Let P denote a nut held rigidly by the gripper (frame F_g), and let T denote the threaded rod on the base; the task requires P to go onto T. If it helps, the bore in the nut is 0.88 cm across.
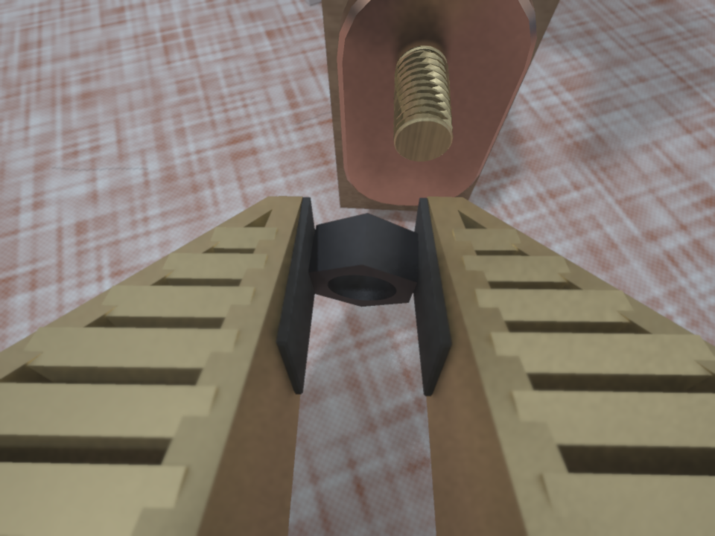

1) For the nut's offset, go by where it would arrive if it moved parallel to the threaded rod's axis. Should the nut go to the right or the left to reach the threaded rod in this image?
The right
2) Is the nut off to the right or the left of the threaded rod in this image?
The left
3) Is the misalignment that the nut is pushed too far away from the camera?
Yes
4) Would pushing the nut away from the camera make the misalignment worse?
Yes
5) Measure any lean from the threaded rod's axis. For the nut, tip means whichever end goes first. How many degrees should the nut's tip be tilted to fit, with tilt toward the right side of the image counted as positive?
-2°
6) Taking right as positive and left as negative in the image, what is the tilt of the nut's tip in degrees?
2°
